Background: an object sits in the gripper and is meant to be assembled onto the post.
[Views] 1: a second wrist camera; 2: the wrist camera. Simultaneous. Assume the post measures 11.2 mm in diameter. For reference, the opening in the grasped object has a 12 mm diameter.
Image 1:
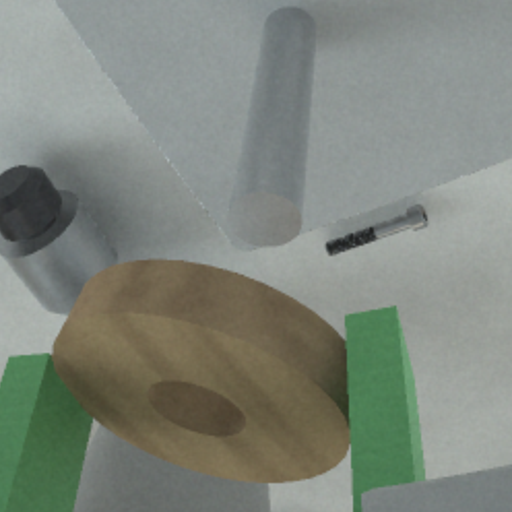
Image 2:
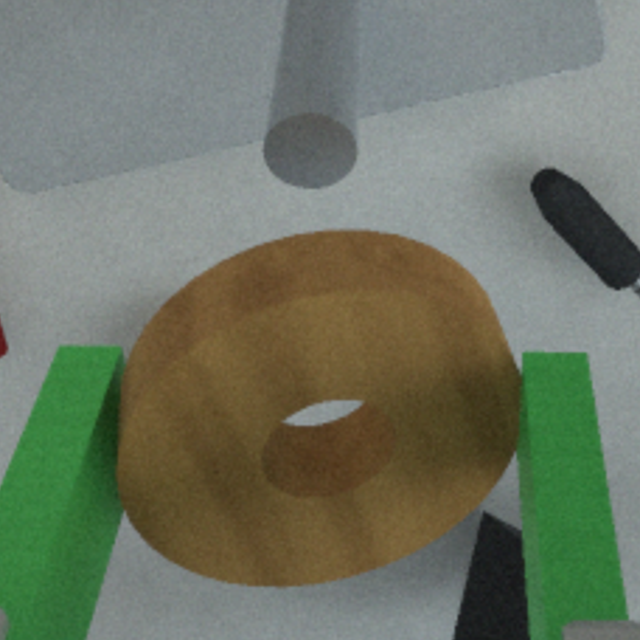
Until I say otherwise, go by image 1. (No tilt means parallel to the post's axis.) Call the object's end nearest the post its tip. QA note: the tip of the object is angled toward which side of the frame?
Right

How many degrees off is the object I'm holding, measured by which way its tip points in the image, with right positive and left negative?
9°

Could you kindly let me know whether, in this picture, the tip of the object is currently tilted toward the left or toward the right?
The tip is tilted toward the right.

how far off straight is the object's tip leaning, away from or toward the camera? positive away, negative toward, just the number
-6°

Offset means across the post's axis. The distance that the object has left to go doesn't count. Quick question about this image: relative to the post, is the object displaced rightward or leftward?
It's displaced leftward.

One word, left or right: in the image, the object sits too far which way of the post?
left

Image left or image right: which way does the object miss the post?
Image left

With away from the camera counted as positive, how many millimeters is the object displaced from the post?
-3 mm

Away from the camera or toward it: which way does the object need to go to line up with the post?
away

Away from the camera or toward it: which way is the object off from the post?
toward
